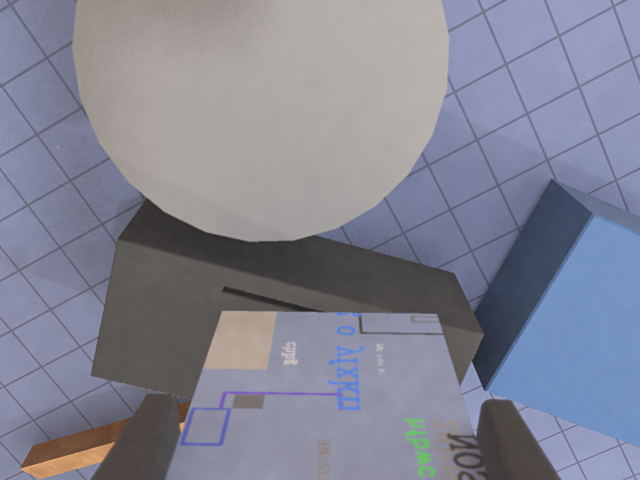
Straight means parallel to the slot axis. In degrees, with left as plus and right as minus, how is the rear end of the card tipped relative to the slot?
+2°
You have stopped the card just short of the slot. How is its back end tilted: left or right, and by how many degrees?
Left, 2°
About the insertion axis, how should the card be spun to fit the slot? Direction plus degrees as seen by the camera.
CW 16°
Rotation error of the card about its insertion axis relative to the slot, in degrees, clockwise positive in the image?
-16
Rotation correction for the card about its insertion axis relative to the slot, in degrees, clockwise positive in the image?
+16
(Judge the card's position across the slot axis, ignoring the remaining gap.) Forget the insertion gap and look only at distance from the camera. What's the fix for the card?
Move it away from the camera.
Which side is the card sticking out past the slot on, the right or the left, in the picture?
right
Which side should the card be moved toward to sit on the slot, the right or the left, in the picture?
left
